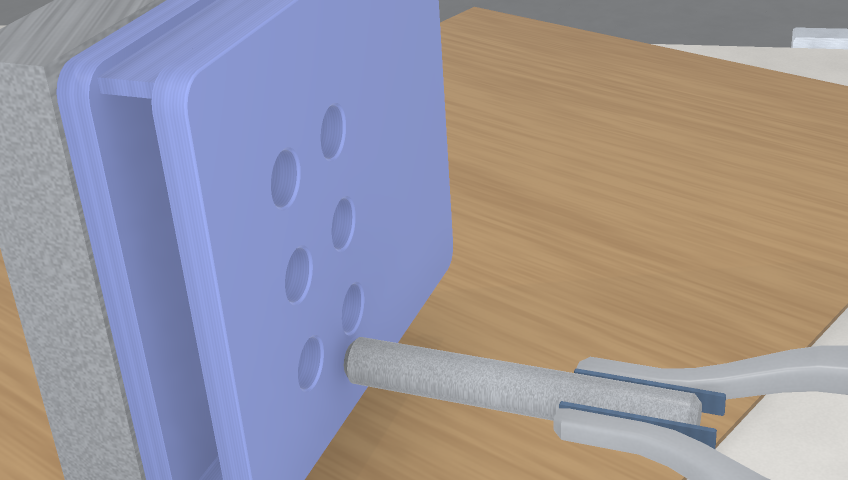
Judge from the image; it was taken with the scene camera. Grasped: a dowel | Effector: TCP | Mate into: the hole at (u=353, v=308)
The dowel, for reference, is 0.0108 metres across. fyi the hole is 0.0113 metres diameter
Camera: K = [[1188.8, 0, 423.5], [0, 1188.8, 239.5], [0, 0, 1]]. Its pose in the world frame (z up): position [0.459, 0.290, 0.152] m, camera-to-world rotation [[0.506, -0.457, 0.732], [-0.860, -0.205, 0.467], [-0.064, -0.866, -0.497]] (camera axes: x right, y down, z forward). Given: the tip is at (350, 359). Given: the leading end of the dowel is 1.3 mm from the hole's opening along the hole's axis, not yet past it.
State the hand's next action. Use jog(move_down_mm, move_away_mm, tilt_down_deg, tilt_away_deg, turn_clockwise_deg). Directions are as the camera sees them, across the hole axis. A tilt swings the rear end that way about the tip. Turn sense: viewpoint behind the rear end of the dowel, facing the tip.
jog(-11.4, -0.5, 0, 0, 0)
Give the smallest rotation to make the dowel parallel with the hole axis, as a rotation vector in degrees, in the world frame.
[0, 0, 0]
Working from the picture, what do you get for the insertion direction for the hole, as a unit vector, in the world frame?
[-0.16, 0.99, 0.00]
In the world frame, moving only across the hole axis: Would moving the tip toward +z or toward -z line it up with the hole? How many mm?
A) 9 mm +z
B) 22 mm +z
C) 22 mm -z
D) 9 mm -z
A
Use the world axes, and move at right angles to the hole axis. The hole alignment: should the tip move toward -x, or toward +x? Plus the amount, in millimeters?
+x, 6 mm
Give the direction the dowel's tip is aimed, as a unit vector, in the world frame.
[-0.16, 0.99, 0.00]
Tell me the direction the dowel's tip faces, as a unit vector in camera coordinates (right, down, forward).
[-0.93, -0.13, 0.34]
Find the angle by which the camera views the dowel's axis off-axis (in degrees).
67°
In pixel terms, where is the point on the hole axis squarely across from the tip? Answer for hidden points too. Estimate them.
(358, 309)
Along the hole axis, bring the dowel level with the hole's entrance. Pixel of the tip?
(345, 358)
